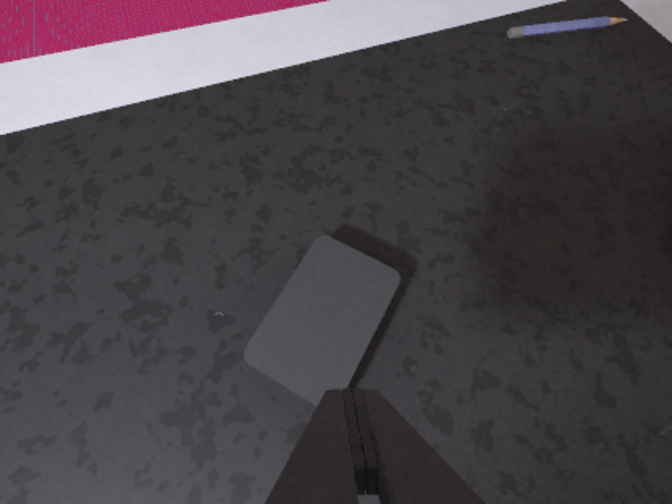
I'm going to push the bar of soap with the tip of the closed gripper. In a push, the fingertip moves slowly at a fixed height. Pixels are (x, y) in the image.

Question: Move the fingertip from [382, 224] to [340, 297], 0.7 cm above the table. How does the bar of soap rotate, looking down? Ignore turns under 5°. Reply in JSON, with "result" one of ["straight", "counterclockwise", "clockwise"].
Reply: {"result": "straight"}
